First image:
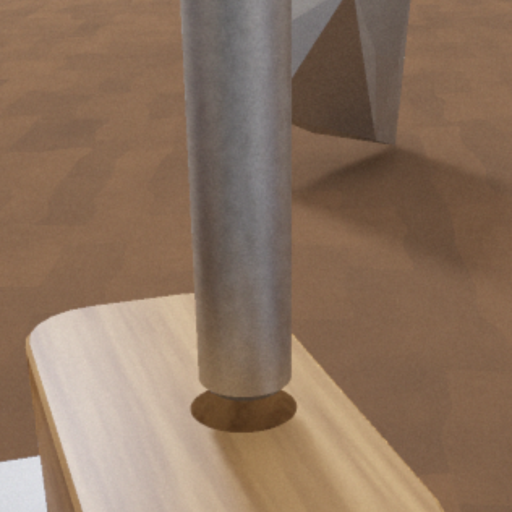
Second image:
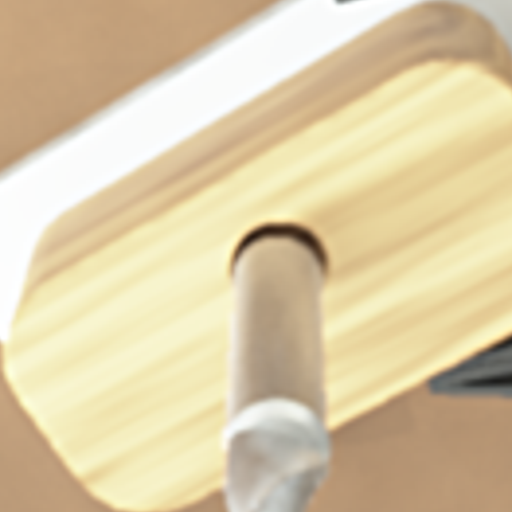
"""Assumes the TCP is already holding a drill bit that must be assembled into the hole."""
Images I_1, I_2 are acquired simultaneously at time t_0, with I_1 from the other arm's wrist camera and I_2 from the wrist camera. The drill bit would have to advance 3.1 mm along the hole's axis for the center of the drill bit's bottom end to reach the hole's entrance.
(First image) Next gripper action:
It's lined up and straight, so slide it straight in.
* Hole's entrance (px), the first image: [243, 406]
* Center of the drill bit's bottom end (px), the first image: [245, 384]
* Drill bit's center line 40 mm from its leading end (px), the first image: [237, 51]
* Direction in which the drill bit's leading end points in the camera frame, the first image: [0.03, 0.87, 0.48]
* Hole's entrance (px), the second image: [279, 269]
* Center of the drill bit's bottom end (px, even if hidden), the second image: [277, 276]
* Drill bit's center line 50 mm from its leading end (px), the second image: [277, 452]
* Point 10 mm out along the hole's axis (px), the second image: [279, 299]
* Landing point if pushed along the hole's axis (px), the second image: [277, 267]
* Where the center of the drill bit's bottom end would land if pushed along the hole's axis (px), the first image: [245, 406]
